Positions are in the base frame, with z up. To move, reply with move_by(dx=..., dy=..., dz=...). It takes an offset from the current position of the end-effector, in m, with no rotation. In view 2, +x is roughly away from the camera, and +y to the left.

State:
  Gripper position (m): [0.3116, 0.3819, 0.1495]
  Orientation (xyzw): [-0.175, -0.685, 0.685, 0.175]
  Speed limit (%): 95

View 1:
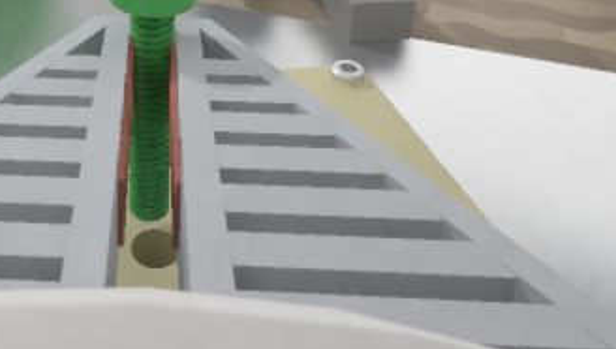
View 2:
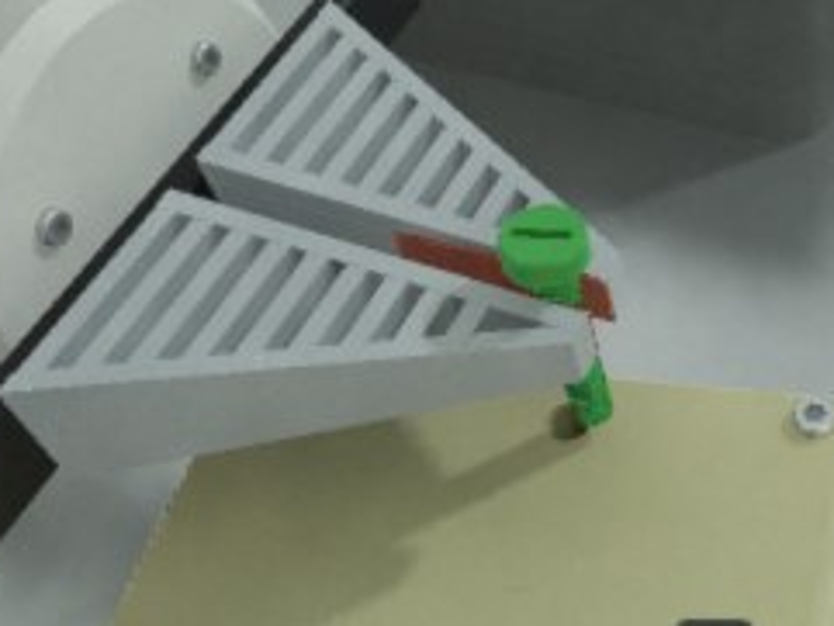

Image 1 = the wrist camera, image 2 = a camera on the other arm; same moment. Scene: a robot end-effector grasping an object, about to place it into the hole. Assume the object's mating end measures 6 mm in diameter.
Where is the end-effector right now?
[0.3116, 0.3819, 0.1495]
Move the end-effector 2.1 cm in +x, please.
move_by(dx=0.0210, dy=0.0000, dz=0.0000)
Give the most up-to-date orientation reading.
[-0.175, -0.685, 0.685, 0.175]
